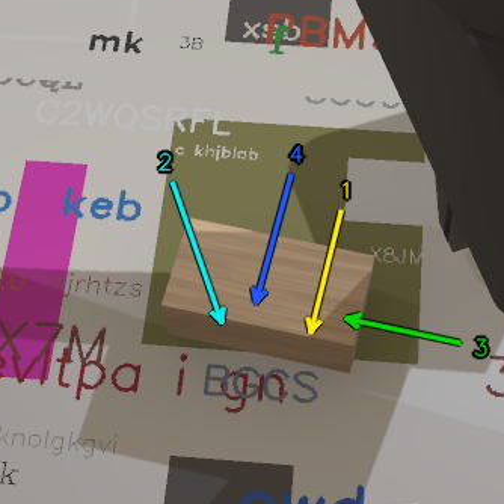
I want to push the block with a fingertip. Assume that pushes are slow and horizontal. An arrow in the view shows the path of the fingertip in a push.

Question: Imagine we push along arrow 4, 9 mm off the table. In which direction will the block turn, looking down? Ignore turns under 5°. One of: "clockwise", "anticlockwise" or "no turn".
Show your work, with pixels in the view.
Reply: The push goes from [291, 175] to [255, 302].
In the view, it goes mostly down.
The center of mass is at [269, 295].
The push's line passes left of the center of mass.
Pushing down, left of the center of mass, turns it counterclockwise.
Answer: anticlockwise
